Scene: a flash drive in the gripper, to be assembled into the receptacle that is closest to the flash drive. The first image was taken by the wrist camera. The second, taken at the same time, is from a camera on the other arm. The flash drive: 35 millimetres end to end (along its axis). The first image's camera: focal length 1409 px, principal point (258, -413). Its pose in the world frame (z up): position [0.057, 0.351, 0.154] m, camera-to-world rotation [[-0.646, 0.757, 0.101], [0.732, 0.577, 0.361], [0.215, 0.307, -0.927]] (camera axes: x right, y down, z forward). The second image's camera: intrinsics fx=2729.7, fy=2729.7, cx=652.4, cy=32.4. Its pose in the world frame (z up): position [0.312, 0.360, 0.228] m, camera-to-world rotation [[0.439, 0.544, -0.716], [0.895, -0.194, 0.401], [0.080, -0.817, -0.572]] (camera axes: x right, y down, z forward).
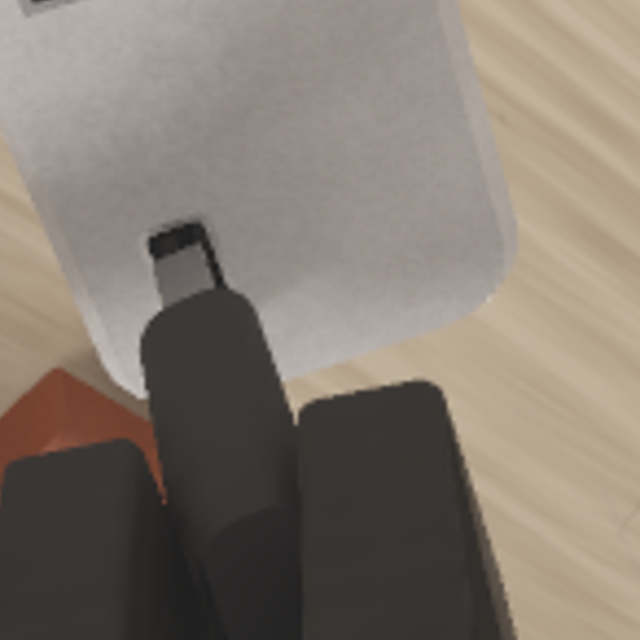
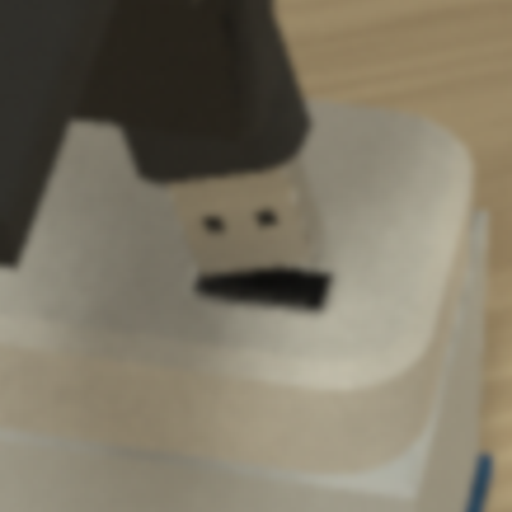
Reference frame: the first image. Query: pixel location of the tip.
(197, 315)

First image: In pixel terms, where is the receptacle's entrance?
(193, 280)

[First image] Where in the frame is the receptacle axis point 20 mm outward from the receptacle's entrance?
(221, 489)

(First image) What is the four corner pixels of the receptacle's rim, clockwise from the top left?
(143, 237), (201, 218), (240, 322), (185, 341)

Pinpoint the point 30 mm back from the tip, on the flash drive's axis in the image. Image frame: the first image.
(260, 545)

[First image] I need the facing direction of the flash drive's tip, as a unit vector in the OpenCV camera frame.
[-0.18, 0.01, 0.98]

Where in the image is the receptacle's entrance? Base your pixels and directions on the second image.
(263, 283)

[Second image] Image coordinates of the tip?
(263, 256)

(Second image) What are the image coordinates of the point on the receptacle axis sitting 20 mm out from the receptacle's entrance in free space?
(259, 126)

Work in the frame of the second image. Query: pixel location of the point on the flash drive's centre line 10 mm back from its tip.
(232, 170)

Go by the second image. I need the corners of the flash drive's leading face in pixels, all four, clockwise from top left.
(211, 249), (328, 236), (317, 263), (199, 277)

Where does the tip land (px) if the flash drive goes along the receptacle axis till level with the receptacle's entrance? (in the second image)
(264, 283)

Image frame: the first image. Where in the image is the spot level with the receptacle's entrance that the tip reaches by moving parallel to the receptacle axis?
(193, 282)

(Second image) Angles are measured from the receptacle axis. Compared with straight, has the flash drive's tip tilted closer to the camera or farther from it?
Closer to the camera.

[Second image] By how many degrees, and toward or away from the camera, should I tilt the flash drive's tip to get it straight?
12 degrees, away from the camera.

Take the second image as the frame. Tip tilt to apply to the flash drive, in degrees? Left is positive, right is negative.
+16°

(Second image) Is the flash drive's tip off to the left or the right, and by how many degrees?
The right, 16°

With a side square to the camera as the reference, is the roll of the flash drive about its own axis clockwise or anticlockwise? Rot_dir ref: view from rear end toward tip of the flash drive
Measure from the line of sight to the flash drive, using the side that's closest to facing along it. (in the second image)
Clockwise

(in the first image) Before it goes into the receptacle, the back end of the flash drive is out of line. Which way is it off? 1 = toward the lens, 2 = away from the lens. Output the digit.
1

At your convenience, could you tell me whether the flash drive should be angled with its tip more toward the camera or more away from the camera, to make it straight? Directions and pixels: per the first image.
Toward
